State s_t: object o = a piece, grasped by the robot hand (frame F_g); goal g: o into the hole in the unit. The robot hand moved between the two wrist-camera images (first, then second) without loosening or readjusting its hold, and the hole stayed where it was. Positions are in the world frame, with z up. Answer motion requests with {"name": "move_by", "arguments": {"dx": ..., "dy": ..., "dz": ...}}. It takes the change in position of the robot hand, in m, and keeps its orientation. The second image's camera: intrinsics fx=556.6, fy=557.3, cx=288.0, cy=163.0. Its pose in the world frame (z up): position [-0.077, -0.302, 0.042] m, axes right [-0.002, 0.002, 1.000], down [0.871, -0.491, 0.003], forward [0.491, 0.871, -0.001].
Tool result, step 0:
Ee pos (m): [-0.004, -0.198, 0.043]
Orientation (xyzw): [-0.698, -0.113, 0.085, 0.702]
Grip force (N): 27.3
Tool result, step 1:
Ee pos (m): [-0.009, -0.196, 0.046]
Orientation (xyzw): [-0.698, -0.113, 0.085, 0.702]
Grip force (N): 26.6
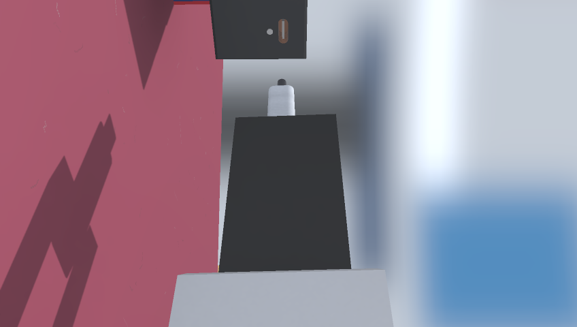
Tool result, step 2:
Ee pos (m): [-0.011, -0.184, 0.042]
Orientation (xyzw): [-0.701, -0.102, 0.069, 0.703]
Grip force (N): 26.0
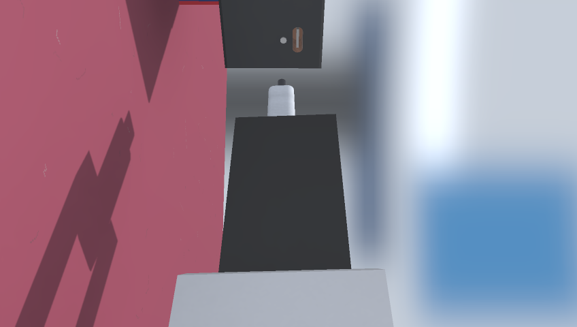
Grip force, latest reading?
26.0 N
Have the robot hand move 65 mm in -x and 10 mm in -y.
{"name": "move_by", "arguments": {"dx": -0.065, "dy": -0.010, "dz": 0.000}}
